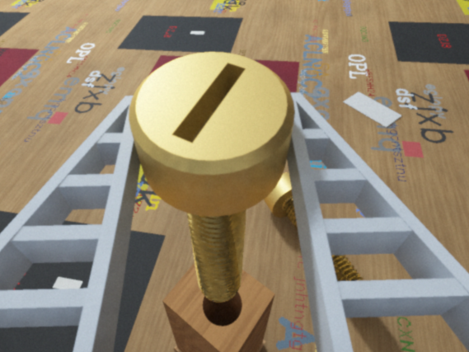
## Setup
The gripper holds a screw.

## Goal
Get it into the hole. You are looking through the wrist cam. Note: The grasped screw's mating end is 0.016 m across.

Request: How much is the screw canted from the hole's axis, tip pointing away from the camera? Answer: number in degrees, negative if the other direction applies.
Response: 3
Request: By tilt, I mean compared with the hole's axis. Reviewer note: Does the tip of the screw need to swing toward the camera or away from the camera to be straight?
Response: The tip needs to swing 3° toward the camera.
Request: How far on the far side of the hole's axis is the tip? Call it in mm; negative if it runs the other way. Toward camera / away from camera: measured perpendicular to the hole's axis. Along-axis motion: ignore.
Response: -0.4
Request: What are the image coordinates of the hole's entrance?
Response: (222, 304)
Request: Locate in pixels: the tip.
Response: (219, 280)
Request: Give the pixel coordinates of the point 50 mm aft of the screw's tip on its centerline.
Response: (216, 215)
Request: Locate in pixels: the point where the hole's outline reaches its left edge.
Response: (202, 304)
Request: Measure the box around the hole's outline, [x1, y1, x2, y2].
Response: [202, 283, 242, 326]
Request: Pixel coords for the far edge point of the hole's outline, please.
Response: (222, 283)
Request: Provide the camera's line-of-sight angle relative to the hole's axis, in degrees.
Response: 18°
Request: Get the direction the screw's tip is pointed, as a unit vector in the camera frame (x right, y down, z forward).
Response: [0.00, 0.68, 0.74]
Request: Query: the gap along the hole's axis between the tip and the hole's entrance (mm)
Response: 26.4 mm
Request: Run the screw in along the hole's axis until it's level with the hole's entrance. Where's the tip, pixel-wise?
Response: (220, 305)
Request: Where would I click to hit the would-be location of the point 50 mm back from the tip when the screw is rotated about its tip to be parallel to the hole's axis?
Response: (218, 206)
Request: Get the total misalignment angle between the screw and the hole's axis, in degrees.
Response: 3°
